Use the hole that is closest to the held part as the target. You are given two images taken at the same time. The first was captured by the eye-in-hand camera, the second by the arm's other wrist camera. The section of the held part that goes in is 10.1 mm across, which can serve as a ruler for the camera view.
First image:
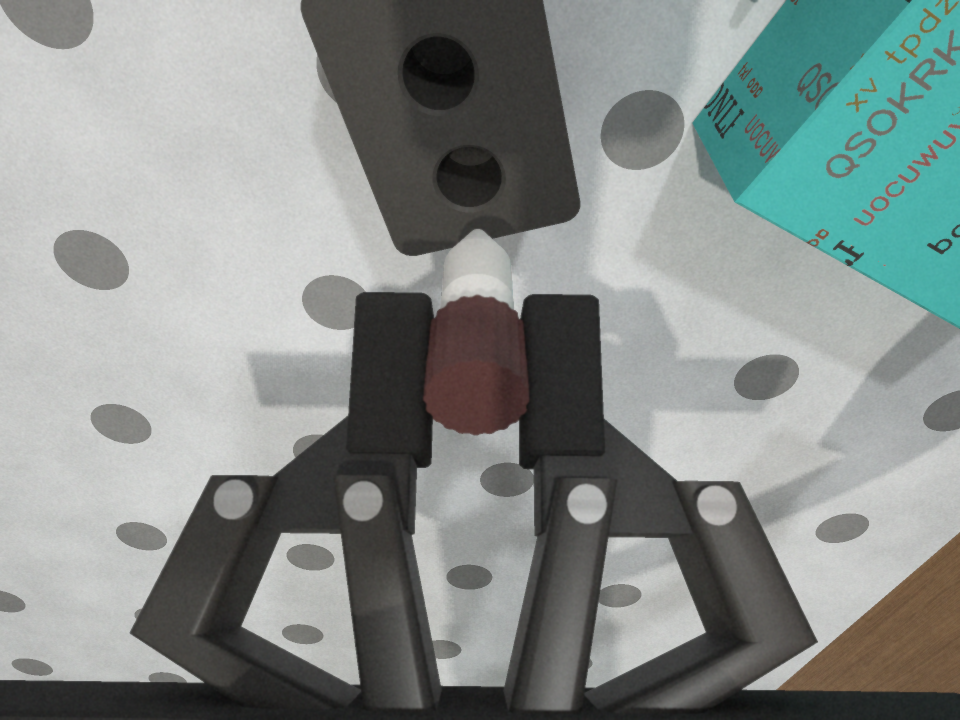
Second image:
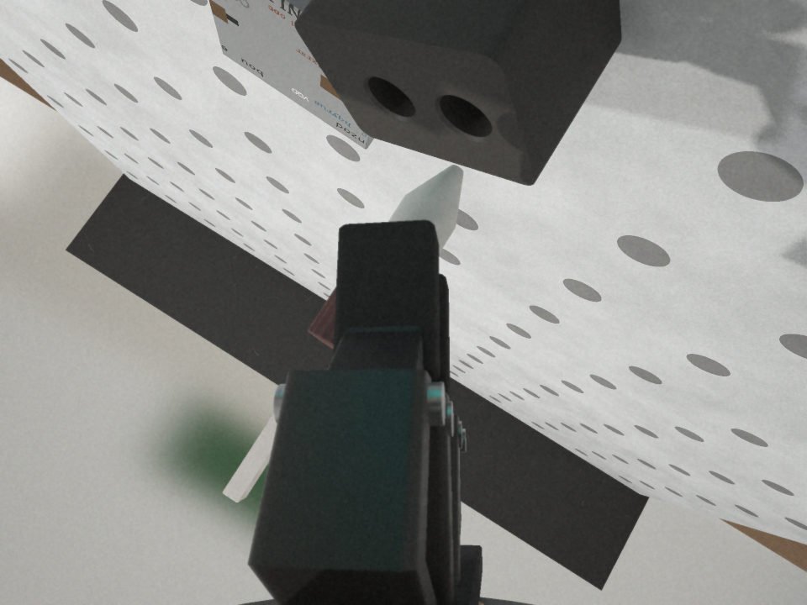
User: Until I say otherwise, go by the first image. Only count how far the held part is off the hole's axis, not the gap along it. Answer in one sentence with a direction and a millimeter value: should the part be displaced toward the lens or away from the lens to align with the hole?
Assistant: It should be displaced 4.5 mm toward the lens.

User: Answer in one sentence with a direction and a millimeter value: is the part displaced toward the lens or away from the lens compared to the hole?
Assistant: It is displaced 4.5 mm away from the lens.

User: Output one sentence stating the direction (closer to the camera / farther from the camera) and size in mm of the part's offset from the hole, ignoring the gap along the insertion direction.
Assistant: The part is 4.5 mm farther from the camera.

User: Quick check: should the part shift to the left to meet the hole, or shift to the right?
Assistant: It should shift to the left.

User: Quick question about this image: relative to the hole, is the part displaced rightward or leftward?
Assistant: It's displaced rightward.
